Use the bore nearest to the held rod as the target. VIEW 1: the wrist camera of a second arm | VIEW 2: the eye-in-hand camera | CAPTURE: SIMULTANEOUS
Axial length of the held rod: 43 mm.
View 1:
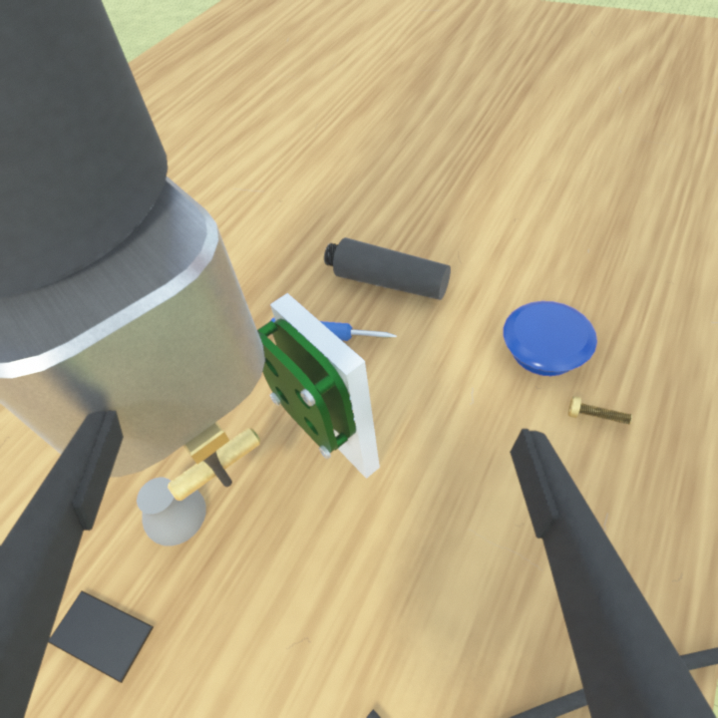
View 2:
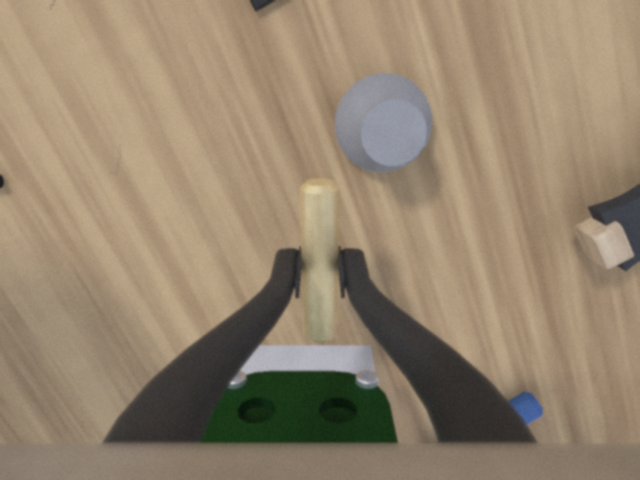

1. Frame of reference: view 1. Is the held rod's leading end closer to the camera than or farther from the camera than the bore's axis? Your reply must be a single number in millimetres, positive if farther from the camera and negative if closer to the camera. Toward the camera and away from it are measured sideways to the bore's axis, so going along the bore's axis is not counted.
2.3
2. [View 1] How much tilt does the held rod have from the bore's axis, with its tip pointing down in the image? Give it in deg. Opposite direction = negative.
1
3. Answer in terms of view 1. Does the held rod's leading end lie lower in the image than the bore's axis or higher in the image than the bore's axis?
lower
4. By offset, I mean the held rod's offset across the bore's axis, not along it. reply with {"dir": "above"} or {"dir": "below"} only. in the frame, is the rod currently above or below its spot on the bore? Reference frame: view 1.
{"dir": "below"}
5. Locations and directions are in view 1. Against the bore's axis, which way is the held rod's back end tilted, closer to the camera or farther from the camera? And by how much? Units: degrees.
closer, 3°
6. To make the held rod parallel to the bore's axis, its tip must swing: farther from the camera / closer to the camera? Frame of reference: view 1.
closer
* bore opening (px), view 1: (282, 395)
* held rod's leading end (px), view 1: (256, 434)
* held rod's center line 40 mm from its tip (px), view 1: (178, 489)
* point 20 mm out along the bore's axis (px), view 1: (246, 421)
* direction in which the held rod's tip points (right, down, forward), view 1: [0.76, -0.53, 0.38]
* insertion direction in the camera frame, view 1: [0.76, -0.56, 0.33]
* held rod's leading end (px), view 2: (320, 335)
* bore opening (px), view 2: (338, 409)
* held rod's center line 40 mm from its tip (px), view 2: (319, 194)
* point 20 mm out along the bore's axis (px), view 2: (339, 346)
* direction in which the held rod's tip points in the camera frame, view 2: [0.00, 0.92, 0.39]
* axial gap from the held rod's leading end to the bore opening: 19.8 mm
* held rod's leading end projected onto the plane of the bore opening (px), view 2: (320, 395)
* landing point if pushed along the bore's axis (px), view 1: (290, 408)
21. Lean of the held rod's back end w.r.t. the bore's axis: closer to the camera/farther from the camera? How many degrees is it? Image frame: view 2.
closer, 3°
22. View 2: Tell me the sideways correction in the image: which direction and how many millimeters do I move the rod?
Right, 5.0 mm
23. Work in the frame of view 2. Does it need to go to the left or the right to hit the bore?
right
